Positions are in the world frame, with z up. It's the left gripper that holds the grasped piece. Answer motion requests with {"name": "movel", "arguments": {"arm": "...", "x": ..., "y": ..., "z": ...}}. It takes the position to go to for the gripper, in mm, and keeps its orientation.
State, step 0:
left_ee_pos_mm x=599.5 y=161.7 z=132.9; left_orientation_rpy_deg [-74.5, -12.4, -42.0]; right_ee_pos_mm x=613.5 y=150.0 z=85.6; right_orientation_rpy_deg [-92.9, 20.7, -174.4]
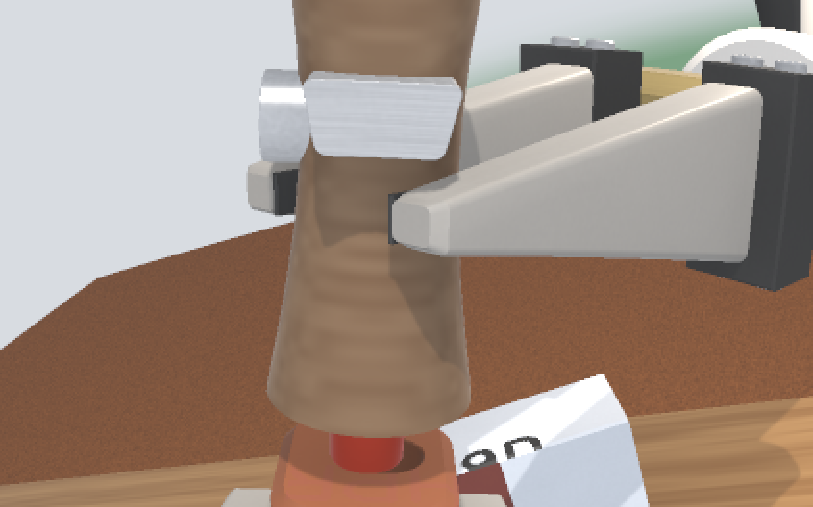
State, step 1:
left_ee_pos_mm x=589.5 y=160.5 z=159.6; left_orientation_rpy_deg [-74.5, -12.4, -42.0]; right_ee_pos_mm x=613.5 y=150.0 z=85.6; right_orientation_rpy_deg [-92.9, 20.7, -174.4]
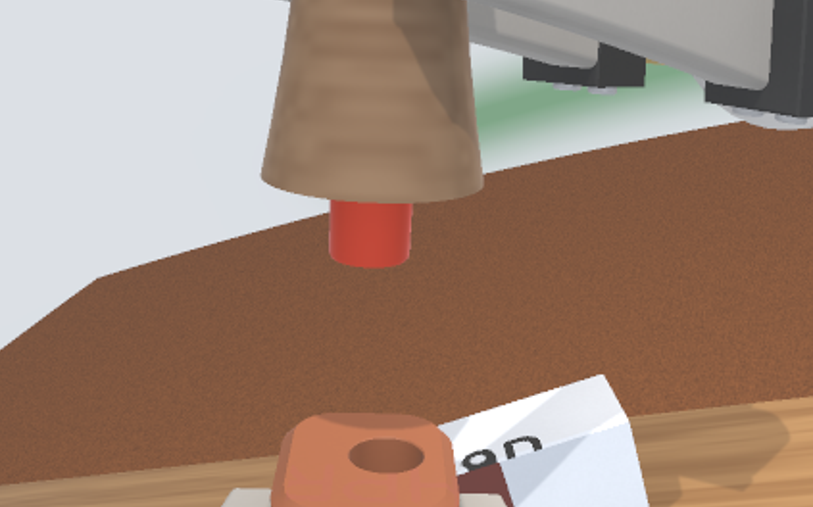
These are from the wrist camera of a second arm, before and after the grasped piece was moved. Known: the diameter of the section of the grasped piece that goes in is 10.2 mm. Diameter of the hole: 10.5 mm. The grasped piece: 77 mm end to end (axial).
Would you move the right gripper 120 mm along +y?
{"name": "movel", "arguments": {"arm": "right", "x": 613.5, "y": 270.0, "z": 85.6}}
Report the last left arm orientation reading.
[-74.5, -12.4, -42.0]
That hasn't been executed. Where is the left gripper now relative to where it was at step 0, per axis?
x=-10.0 y=-1.2 z=26.7
